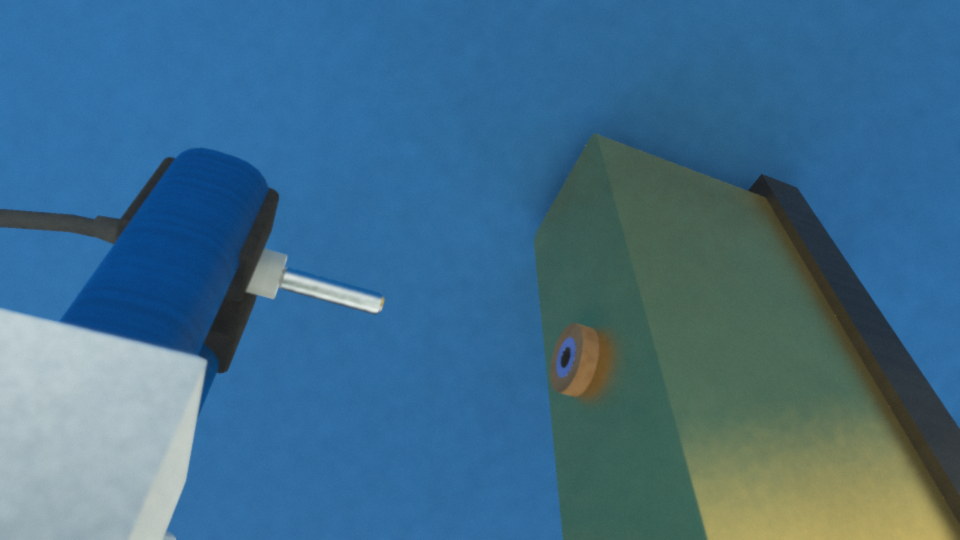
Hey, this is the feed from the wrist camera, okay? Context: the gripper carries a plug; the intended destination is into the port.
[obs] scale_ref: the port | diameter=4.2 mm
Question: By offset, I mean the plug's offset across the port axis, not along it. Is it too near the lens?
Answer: Yes
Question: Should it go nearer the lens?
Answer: No
